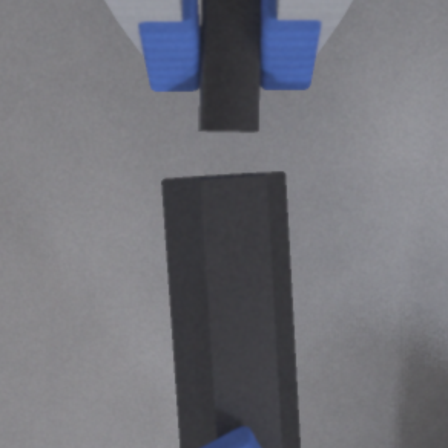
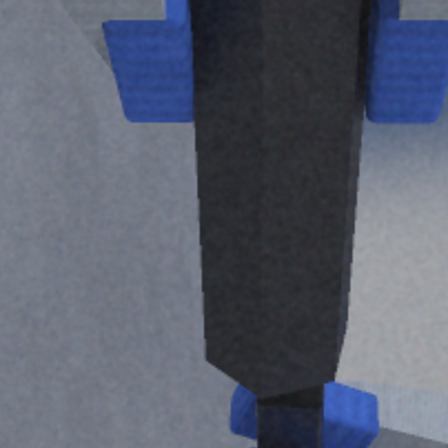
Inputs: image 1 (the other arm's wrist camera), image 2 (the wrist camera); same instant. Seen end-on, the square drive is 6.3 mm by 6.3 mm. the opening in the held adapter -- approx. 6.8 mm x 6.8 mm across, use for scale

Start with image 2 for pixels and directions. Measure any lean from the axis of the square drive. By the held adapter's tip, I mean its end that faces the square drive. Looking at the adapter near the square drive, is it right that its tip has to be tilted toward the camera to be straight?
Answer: Yes
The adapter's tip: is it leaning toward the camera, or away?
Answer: away
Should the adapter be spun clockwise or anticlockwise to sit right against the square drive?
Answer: clockwise
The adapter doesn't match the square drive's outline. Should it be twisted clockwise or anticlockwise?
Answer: clockwise
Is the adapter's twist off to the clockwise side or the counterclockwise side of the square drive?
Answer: counterclockwise
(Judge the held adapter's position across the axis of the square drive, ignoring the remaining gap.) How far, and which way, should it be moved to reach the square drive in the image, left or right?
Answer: 1.4 mm right
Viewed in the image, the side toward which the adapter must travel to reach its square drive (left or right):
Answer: Right
